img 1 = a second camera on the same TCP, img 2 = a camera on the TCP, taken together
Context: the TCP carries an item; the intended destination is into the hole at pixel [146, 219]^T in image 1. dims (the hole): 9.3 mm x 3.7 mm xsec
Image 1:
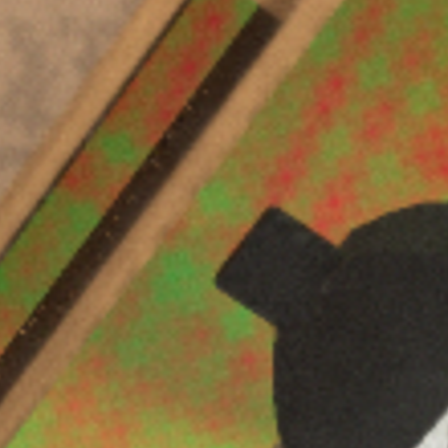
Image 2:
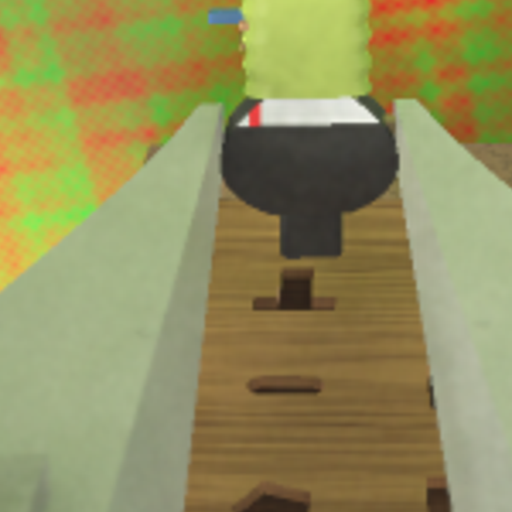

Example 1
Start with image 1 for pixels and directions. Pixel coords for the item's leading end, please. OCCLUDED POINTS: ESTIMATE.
(242, 244)
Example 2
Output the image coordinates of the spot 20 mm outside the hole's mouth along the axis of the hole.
(381, 389)
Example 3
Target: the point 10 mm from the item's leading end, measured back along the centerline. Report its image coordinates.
(348, 315)
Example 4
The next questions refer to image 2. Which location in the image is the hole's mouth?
(286, 385)
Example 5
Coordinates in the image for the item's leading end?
(311, 254)
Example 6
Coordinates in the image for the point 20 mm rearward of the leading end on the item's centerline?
(308, 107)
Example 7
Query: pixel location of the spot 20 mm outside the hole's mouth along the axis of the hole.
(280, 238)
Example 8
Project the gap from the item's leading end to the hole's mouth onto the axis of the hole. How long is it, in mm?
7.6 mm
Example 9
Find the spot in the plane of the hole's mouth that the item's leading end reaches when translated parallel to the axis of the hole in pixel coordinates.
(313, 305)
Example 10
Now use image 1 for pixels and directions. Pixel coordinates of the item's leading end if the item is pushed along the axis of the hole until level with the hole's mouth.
(161, 185)
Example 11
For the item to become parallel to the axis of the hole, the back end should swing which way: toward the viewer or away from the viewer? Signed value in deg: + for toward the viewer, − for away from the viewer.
6.9
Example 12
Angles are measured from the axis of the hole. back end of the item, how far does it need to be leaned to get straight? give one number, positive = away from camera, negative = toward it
-6.9°
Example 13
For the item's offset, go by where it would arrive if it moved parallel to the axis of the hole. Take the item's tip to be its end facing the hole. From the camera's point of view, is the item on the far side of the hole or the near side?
The far side
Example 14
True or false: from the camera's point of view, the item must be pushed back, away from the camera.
False
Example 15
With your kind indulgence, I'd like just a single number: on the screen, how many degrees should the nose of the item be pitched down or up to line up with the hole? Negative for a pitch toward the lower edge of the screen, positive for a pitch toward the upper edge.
+2.1°
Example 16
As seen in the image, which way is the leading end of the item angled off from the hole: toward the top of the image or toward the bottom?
bottom
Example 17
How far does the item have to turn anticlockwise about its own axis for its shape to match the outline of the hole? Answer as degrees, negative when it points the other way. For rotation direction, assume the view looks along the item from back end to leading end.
-3.2
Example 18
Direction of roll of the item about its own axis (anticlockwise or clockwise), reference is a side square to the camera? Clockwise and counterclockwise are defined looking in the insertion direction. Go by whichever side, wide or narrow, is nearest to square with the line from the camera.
Anticlockwise
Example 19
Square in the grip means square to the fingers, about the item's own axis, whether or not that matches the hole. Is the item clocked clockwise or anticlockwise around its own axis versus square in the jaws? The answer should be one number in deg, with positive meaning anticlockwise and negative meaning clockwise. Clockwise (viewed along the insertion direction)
0.0
